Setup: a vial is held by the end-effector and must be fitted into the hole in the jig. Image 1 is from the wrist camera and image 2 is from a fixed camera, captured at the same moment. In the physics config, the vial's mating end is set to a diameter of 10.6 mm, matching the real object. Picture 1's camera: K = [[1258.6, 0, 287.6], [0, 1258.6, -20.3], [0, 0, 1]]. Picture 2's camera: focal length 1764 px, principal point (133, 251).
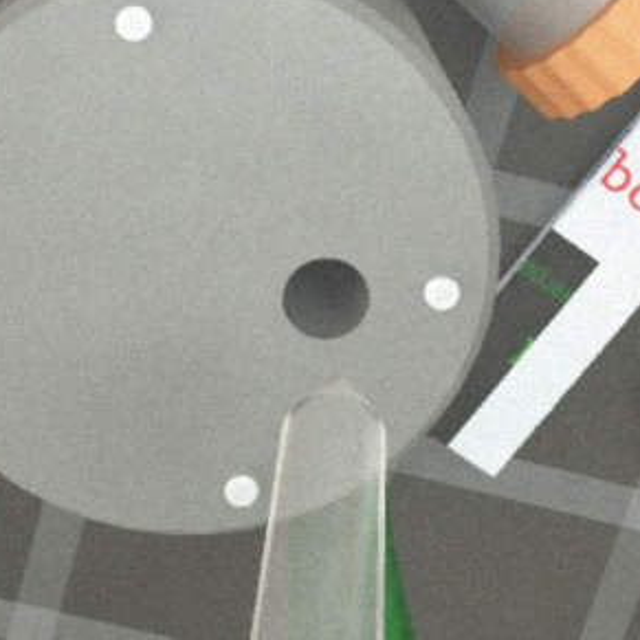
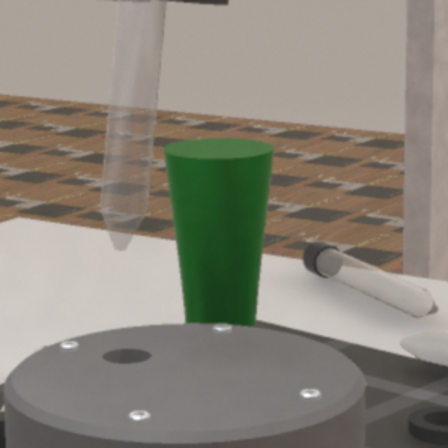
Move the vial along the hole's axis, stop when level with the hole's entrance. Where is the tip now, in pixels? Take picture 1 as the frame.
(325, 283)
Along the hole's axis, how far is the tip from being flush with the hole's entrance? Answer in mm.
25.9 mm
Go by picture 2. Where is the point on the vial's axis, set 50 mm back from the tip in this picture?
(139, 28)
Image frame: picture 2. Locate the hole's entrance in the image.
(126, 356)
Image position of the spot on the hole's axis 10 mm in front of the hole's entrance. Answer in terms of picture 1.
(330, 335)
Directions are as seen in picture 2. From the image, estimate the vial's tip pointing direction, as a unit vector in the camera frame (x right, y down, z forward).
[-0.09, 0.96, 0.26]
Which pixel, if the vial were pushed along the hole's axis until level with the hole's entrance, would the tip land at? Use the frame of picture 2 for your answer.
(122, 358)
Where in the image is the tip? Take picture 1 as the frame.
(337, 387)
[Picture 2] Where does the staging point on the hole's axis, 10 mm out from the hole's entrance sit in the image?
(125, 314)
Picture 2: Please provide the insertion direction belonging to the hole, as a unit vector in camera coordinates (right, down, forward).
[0.02, 0.97, 0.24]
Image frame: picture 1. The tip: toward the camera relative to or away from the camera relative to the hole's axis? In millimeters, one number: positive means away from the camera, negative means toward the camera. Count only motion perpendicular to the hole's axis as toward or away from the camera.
-2.1
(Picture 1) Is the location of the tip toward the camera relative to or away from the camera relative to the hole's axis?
Toward
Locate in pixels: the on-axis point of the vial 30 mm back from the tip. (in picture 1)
(322, 579)
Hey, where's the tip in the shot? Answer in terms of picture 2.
(119, 249)
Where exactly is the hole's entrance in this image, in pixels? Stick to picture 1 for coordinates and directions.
(326, 298)
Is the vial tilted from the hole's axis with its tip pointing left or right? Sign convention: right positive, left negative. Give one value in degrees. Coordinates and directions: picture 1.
6
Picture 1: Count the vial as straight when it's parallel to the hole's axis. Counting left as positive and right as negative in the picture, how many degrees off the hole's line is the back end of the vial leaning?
6°
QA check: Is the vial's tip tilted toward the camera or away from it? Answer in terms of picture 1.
The tip is tilted 2° toward the camera.
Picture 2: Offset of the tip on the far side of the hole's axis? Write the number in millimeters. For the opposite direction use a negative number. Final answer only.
-1.9
